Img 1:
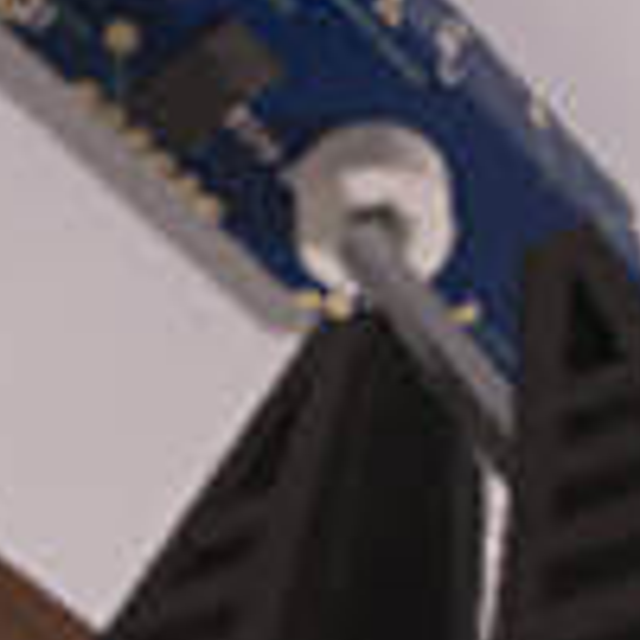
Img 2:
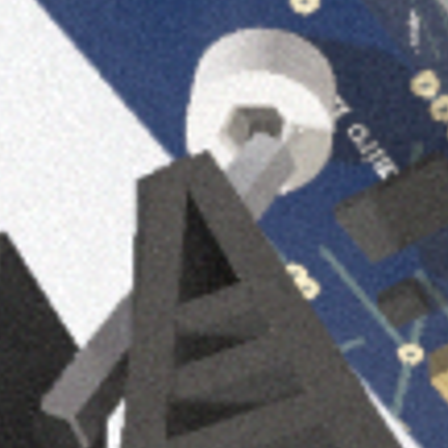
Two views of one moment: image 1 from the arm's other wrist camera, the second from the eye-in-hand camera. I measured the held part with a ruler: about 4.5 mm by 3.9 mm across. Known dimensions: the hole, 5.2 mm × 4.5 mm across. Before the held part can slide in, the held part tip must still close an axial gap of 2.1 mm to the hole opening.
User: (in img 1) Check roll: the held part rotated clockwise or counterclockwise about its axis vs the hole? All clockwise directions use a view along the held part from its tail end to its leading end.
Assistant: Clockwise
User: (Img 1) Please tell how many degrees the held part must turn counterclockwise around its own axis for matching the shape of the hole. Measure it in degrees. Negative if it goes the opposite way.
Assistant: 12
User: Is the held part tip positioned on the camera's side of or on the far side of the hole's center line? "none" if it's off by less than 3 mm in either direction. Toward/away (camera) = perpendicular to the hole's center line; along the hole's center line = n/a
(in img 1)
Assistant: none
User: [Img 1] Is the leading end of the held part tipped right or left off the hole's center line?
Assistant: Left
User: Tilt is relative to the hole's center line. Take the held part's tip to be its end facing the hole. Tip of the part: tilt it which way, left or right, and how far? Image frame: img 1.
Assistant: 20° to the right
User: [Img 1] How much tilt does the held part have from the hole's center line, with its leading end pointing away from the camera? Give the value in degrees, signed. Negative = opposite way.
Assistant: 2
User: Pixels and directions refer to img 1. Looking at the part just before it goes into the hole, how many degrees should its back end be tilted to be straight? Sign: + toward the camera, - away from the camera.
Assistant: -2°
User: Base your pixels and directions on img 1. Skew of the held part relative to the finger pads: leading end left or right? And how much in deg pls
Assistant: Left, 25 degrees
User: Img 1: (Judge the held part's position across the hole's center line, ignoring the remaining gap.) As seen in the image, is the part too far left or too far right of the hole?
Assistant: Too far left
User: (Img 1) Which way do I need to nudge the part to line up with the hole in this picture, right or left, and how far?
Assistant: Right, 1.0 mm
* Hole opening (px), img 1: (374, 234)
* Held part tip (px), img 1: (361, 246)
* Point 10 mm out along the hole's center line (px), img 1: (379, 315)
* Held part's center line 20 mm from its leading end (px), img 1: (477, 398)
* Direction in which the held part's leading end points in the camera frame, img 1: [-0.45, -0.43, 0.79]
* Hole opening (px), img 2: (258, 134)
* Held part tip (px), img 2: (270, 155)
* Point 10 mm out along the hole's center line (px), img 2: (247, 214)
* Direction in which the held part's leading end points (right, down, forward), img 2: [0.44, -0.49, 0.75]
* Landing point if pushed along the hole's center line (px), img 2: (272, 140)
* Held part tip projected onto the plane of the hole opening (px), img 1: (360, 230)
